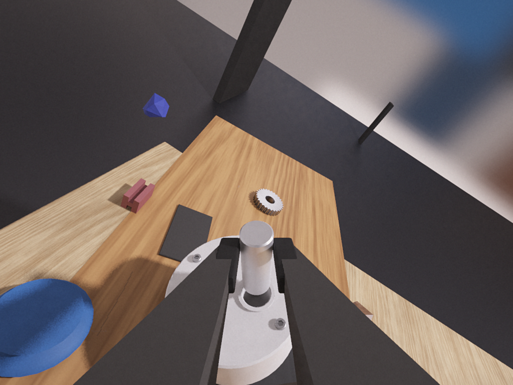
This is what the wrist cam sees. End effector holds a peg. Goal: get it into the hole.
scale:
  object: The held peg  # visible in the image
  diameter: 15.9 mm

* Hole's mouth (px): (256, 292)
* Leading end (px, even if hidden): (256, 282)
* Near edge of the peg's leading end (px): (256, 294)
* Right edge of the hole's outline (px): (270, 292)
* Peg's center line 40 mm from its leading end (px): (256, 238)
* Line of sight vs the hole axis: 27°
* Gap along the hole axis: 6.2 mm
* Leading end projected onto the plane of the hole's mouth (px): (256, 287)
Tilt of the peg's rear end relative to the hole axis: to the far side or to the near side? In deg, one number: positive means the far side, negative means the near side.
0
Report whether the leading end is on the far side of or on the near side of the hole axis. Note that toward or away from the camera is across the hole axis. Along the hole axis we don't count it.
Far side
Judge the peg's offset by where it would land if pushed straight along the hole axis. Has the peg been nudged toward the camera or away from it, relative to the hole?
Away from it
